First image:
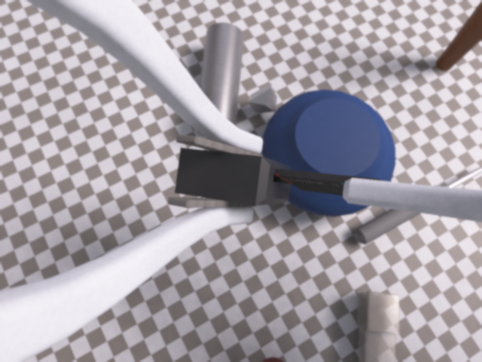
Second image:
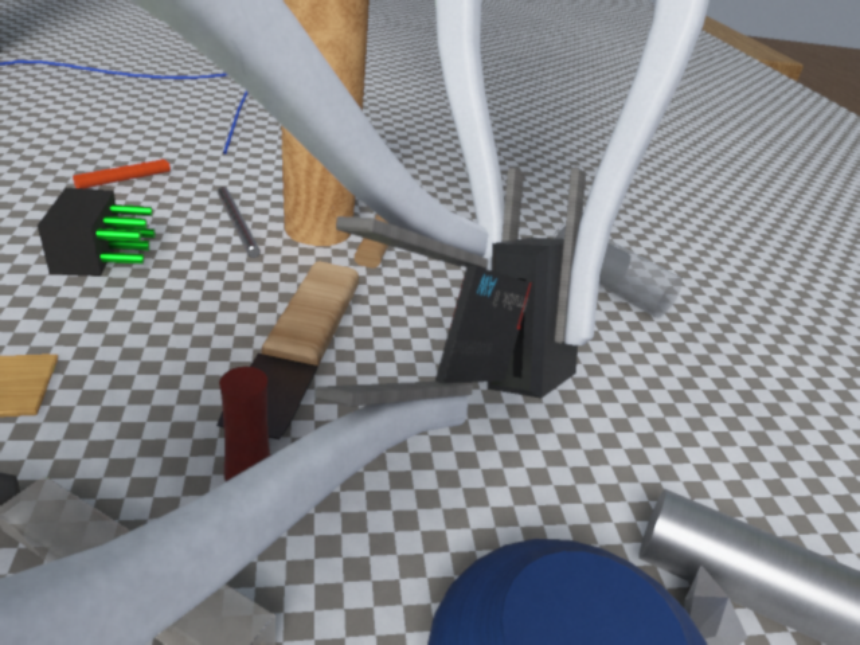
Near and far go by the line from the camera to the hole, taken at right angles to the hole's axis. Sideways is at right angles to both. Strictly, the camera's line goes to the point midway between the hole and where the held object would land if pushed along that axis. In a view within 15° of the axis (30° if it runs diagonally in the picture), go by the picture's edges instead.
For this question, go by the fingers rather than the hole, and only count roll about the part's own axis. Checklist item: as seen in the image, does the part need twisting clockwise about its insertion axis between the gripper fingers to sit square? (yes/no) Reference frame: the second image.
No
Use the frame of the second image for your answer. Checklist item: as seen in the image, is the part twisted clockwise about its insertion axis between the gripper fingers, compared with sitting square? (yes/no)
Yes
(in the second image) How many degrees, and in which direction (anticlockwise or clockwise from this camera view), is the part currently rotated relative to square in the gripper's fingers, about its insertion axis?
9°, clockwise
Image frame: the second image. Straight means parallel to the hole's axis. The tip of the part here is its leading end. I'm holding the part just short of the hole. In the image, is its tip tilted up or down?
Down
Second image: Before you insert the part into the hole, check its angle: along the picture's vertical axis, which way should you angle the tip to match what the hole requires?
Up
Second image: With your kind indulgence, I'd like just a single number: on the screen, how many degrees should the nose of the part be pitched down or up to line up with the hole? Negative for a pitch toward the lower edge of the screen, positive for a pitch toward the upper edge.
+11°
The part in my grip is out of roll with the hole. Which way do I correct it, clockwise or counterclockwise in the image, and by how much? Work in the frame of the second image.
Counterclockwise, by 9°.
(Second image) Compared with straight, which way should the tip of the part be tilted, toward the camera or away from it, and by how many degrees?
Toward the camera, 6°
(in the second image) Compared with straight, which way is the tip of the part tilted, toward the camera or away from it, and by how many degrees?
Away from the camera, 6°
